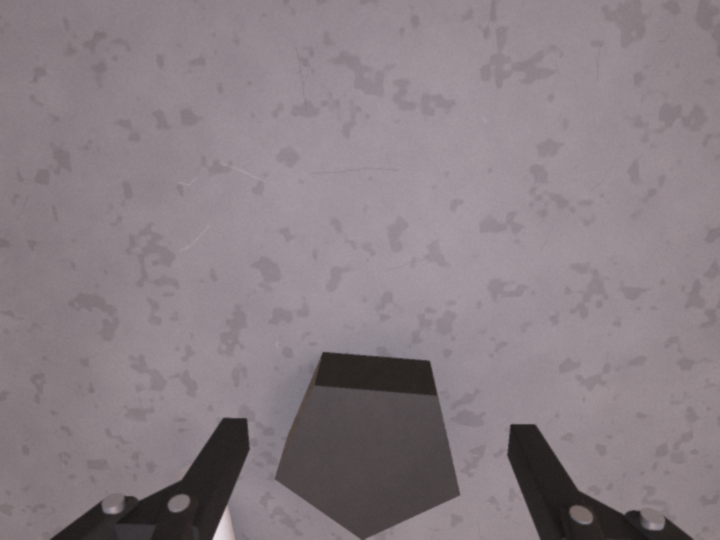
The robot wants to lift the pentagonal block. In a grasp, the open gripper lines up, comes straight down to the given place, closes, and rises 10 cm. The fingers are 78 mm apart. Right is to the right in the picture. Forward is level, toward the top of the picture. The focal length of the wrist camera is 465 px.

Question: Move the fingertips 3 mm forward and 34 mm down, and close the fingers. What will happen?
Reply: It's held firmly, and lifts cleanly.

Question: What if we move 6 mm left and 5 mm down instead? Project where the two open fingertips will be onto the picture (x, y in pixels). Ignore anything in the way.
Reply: [233, 424] and [484, 430]

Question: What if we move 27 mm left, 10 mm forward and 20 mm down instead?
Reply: [185, 369] and [414, 372]

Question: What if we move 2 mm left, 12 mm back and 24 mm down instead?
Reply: [263, 419] and [481, 424]

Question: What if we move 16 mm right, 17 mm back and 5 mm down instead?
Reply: [306, 469] and [550, 475]

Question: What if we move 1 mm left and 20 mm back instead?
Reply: [250, 488] and [500, 495]

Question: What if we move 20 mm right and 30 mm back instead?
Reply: [316, 516] and [564, 523]
